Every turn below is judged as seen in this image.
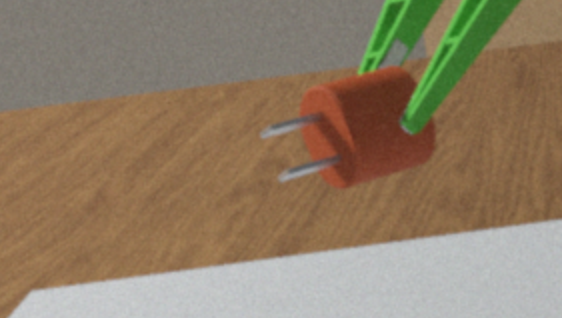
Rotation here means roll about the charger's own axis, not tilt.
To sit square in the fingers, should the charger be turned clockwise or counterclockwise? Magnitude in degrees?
clockwise, 16°

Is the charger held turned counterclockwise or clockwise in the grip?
counterclockwise
